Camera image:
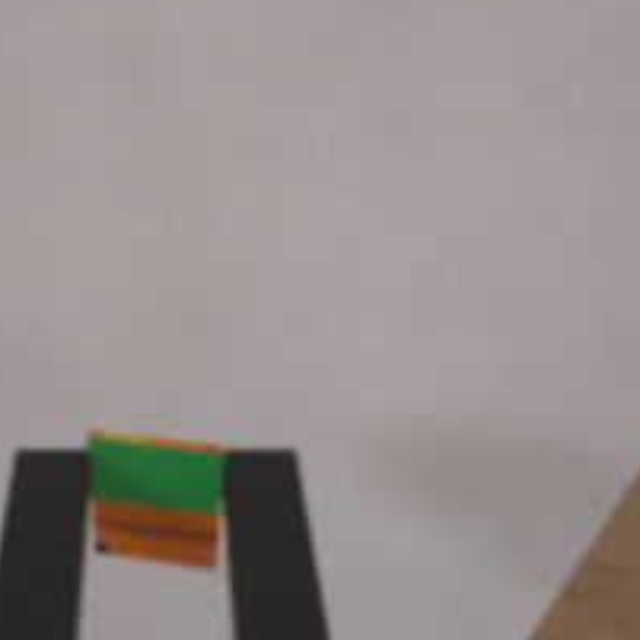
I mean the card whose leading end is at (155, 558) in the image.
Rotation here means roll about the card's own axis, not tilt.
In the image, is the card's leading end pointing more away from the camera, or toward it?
away
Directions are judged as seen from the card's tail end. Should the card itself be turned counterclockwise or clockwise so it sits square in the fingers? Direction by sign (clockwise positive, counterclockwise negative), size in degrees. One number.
-10
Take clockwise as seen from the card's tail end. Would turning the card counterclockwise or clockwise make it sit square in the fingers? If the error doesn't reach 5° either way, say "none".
counterclockwise
